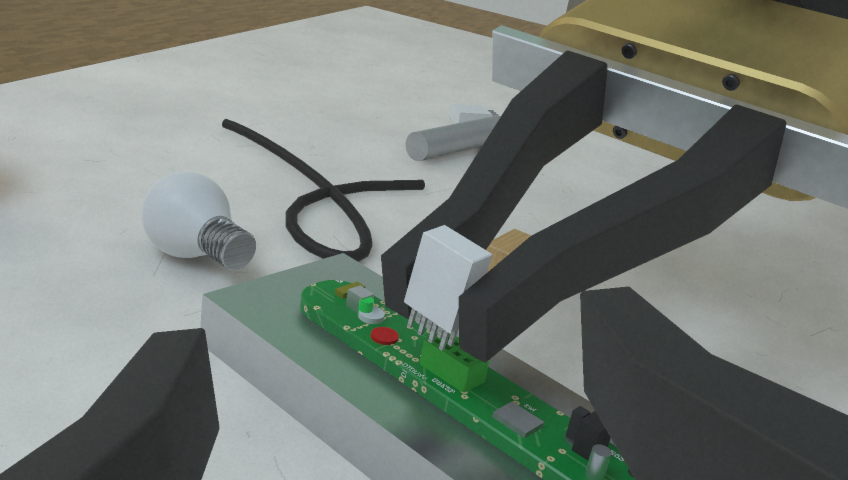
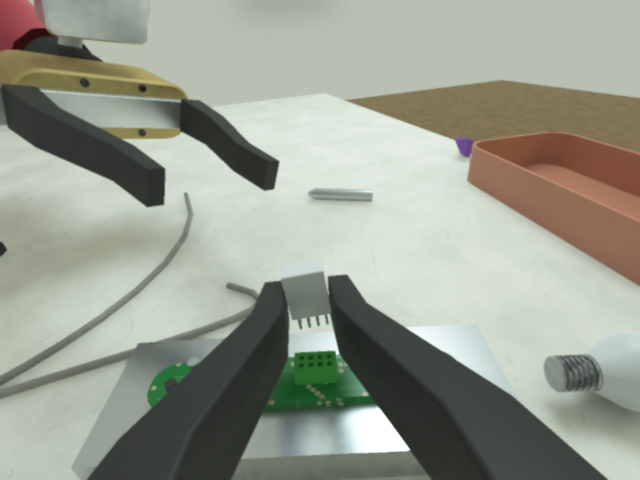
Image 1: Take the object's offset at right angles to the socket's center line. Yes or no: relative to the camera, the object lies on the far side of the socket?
No

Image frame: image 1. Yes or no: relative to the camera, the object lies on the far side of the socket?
No

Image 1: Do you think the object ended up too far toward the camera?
Yes

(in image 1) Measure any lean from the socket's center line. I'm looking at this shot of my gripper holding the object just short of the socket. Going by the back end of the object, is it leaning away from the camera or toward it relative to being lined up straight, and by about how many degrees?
Toward the camera, 3°

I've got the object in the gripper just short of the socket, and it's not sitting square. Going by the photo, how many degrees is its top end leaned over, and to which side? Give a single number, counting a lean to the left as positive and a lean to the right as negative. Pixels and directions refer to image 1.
-5°

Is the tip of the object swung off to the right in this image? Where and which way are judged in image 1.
No.

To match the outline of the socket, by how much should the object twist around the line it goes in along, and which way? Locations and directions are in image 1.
Clockwise, 4°.

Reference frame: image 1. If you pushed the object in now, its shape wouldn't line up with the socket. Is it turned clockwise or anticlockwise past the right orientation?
It's turned anticlockwise past it.

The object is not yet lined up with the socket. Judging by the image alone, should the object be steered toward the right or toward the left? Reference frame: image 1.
Toward the right
